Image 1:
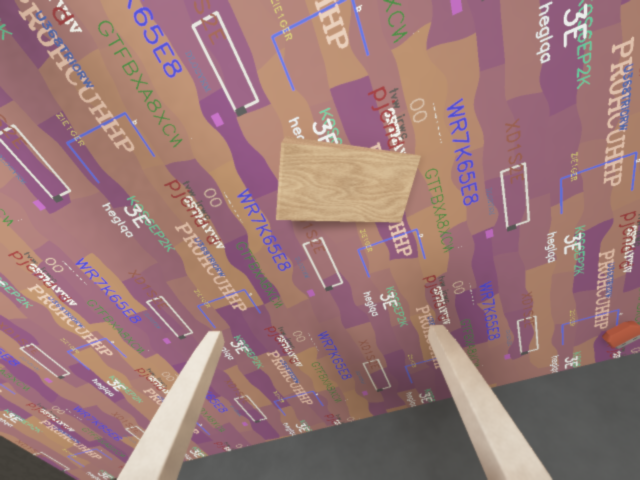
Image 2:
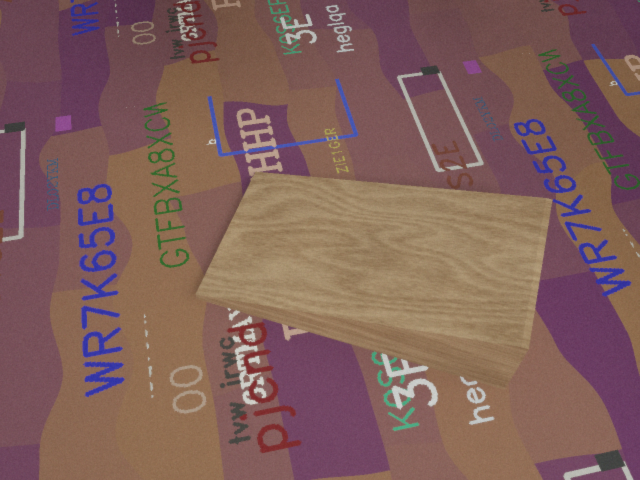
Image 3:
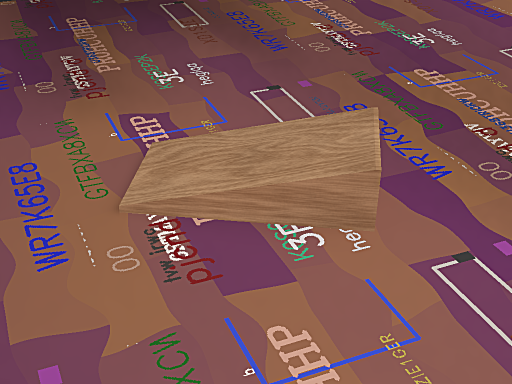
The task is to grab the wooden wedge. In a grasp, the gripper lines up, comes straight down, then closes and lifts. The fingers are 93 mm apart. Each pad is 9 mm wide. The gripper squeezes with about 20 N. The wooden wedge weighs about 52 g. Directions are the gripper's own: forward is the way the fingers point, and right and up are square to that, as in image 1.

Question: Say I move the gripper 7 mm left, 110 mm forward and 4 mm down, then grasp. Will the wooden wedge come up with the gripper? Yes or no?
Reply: No

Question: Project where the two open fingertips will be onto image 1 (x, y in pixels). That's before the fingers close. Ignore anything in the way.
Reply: (256, 234) and (372, 230)

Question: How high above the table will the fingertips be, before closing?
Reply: 17 mm
